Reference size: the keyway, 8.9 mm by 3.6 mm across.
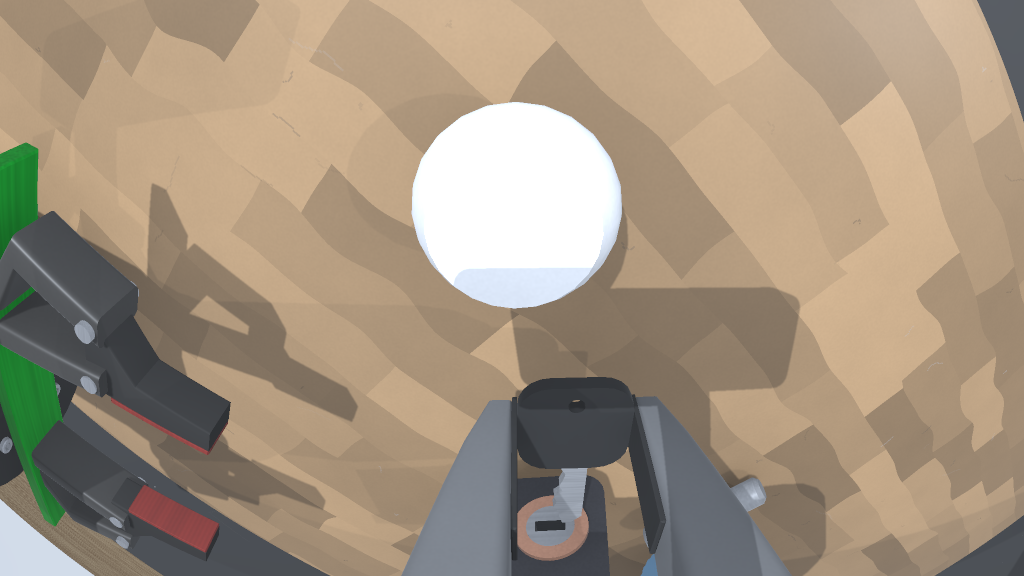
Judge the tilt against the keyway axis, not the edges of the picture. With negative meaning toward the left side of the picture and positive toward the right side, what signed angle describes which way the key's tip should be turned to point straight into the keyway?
+8°
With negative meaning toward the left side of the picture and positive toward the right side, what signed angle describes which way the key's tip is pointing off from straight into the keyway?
-8°
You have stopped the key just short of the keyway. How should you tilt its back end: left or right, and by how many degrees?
Left, 8°
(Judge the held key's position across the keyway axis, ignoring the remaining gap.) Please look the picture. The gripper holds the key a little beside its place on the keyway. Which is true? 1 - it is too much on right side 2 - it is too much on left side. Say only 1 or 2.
1
